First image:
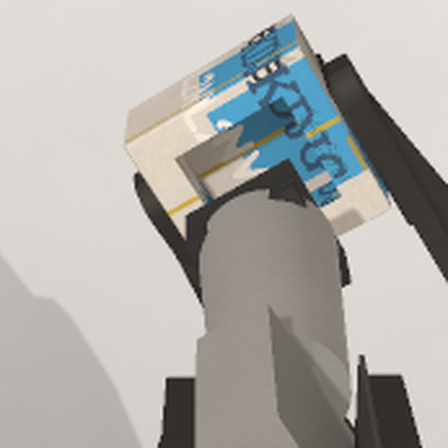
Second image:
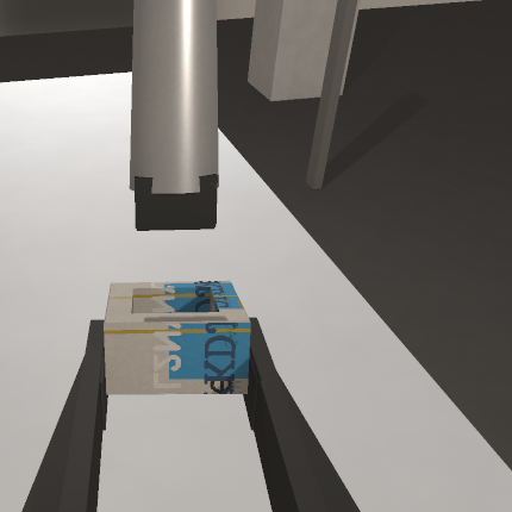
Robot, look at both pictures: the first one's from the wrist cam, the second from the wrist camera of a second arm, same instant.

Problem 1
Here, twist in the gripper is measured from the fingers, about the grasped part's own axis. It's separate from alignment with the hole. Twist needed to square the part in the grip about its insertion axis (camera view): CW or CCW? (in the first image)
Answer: CW
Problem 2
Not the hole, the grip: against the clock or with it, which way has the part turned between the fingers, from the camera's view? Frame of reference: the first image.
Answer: against
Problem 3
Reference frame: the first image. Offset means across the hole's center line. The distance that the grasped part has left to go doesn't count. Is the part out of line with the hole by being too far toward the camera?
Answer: No
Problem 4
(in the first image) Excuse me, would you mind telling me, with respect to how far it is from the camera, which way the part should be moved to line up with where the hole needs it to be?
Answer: Nearer the camera
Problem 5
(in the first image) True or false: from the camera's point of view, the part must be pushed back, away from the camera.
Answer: False
